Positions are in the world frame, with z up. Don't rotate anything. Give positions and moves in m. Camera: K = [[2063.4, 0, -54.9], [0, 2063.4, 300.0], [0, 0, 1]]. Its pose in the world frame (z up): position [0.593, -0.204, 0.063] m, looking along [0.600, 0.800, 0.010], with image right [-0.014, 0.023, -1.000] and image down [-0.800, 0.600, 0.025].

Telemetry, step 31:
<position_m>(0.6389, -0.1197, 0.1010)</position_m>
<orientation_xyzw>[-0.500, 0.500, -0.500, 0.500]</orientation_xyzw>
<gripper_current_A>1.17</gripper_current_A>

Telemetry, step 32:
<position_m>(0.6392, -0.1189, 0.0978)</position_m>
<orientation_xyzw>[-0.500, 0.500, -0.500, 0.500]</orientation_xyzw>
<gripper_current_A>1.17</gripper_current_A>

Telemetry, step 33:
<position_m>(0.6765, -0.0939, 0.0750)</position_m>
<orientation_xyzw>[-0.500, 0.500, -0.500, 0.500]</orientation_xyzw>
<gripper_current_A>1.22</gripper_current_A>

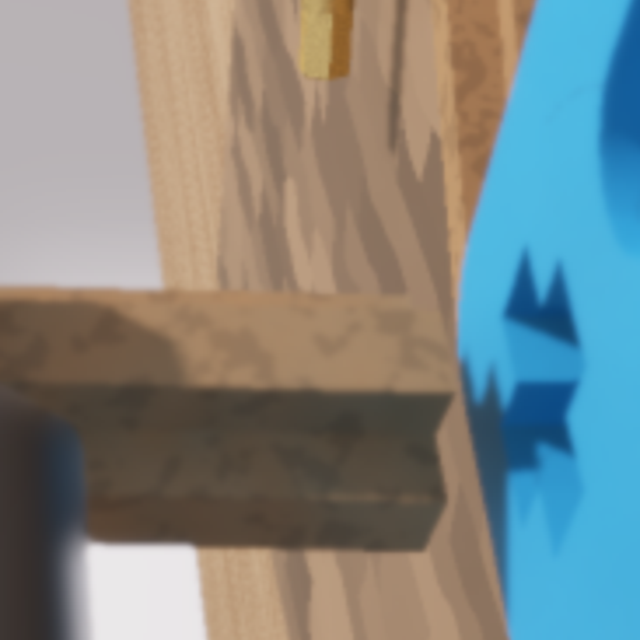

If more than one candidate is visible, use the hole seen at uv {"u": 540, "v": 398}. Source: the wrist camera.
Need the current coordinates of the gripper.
(0.6765, -0.0939, 0.0750)
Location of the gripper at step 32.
(0.6392, -0.1189, 0.0978)
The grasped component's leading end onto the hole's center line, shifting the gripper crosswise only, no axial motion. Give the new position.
(0.6695, -0.1067, 0.0750)
